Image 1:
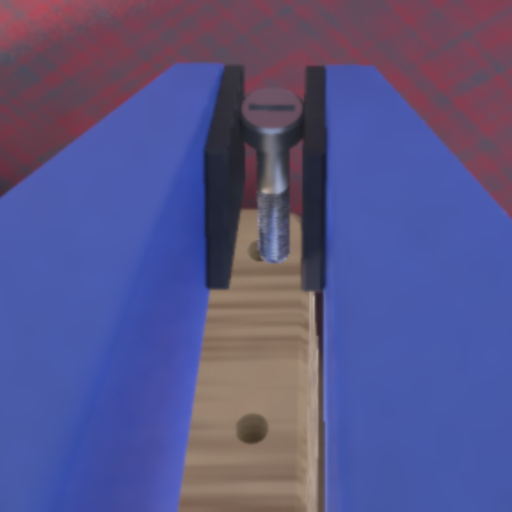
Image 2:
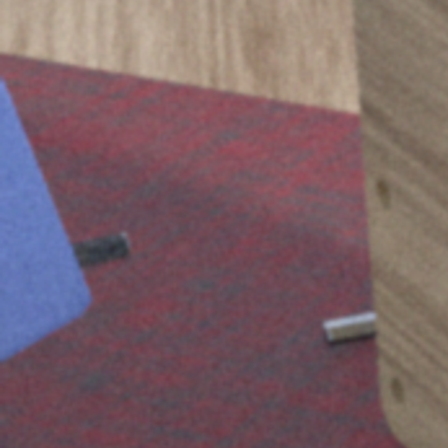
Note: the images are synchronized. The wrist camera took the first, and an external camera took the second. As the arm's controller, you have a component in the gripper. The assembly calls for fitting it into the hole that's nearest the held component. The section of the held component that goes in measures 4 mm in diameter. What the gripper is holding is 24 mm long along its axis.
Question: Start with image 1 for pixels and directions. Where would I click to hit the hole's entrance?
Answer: (251, 428)
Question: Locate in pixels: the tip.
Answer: (274, 251)
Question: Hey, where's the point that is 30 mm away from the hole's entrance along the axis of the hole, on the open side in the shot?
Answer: (234, 298)
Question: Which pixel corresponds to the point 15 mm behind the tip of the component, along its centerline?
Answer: (273, 167)
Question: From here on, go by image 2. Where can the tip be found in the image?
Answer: (126, 245)
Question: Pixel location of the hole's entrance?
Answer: (384, 195)
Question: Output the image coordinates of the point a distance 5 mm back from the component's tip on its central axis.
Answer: (91, 252)
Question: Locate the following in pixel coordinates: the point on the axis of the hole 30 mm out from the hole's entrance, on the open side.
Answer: (186, 237)
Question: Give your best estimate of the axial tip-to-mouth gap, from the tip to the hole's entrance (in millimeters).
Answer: 36.7
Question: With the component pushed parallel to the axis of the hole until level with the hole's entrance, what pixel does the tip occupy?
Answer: (368, 194)
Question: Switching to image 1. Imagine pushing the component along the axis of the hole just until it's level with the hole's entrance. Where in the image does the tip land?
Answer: (290, 416)
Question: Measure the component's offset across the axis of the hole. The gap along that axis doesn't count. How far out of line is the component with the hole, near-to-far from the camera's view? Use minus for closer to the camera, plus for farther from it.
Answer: +1.1 mm
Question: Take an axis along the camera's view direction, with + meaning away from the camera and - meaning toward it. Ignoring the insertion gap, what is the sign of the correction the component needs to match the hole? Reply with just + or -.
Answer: -
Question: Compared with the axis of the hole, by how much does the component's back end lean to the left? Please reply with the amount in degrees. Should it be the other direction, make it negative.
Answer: -3
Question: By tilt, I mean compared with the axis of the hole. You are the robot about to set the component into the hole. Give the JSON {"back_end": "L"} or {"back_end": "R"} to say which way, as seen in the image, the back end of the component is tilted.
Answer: {"back_end": "R"}
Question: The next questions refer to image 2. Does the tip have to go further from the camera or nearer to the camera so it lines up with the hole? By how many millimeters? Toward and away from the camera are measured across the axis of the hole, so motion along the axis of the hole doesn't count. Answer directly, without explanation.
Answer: 5.9 mm nearer
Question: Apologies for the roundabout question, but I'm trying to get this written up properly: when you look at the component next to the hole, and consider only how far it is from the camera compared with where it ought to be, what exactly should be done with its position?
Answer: Move it closer to the camera
